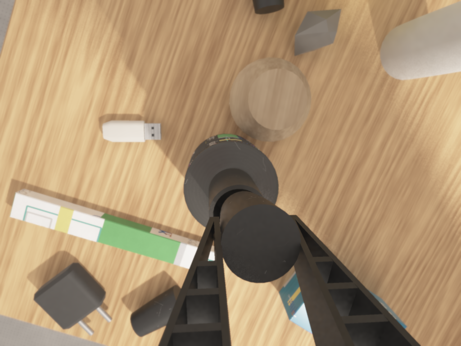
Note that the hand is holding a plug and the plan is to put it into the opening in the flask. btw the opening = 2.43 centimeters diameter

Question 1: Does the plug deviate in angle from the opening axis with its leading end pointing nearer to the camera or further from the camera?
further

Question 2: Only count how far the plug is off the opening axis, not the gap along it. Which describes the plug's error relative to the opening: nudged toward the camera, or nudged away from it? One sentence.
It's nudged toward the camera.

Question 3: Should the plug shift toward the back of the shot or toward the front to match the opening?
Toward the back

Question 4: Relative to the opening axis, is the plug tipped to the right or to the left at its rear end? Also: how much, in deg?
right, 3°
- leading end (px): (243, 214)
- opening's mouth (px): (238, 213)
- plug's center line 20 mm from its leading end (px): (250, 226)
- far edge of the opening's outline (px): (246, 236)
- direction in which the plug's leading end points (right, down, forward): [-0.09, -0.09, 0.99]
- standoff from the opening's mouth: 12.7 mm
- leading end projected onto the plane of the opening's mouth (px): (241, 206)
